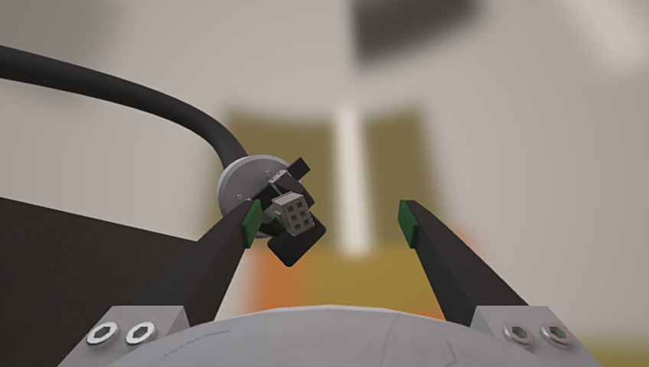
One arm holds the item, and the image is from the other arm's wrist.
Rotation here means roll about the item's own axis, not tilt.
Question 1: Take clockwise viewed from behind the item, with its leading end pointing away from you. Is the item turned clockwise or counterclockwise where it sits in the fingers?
counterclockwise
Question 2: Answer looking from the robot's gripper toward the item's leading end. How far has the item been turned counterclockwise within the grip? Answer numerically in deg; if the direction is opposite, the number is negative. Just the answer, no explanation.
19
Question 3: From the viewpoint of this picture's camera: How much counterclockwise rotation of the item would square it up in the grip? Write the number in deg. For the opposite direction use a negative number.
19
